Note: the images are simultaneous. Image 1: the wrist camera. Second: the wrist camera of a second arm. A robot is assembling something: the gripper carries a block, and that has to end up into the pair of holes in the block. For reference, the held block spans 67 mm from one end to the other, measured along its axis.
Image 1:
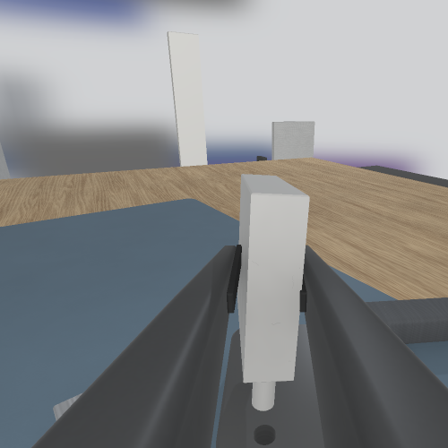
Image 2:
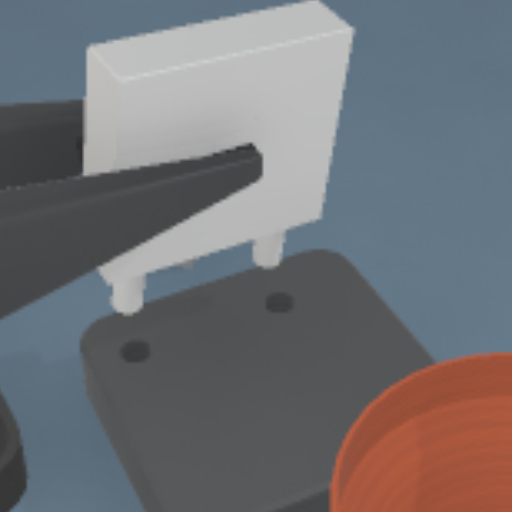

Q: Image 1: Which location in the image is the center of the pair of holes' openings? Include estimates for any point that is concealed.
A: [264, 390]
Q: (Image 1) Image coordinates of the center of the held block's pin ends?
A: [257, 366]
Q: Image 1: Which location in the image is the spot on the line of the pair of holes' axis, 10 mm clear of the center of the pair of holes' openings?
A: [264, 369]
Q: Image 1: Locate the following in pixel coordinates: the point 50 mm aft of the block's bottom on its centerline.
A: [264, 234]
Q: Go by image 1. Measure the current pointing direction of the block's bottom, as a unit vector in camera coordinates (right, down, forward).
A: [-0.06, 0.96, 0.27]
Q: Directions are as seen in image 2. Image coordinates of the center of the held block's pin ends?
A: [198, 281]
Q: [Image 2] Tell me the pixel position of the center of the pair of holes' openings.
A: [209, 326]
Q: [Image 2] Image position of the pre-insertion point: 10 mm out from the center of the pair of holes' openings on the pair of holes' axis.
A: [207, 295]
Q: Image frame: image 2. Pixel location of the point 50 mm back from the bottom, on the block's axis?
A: [218, 106]
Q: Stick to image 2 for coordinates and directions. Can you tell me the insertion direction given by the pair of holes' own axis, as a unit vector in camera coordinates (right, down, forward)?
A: [0.01, 0.82, 0.57]
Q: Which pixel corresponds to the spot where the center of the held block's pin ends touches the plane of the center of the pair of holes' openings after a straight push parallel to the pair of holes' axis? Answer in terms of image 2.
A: [200, 321]
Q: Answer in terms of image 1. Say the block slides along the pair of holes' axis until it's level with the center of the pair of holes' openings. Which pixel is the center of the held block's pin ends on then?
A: [258, 392]
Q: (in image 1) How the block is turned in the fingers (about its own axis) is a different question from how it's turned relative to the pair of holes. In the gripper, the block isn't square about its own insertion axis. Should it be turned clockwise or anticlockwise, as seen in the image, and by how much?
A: clockwise, 6°
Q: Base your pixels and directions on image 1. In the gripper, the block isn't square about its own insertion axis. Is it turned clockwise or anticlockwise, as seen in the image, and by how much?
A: anticlockwise, 6°
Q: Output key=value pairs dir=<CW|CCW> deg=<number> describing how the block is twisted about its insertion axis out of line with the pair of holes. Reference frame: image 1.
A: dir=CCW deg=6
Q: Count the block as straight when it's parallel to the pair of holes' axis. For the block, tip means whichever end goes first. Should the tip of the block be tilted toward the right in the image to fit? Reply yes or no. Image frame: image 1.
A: yes
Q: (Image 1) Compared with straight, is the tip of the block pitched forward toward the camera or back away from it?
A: The tip is pitched forward toward the camera.
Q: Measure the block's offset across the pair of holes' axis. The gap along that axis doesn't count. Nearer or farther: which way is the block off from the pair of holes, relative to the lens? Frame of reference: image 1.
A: Nearer
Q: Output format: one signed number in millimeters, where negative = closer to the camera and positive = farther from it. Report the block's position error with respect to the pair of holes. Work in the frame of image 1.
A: -1.0
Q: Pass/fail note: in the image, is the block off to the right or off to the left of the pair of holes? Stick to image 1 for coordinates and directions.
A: Off to the left
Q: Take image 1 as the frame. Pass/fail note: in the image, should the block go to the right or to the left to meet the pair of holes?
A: To the right
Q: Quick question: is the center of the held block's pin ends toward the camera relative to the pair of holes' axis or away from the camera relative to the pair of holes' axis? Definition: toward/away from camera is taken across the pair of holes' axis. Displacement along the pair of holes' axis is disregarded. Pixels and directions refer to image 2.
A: Away
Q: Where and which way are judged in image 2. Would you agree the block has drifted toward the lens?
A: No
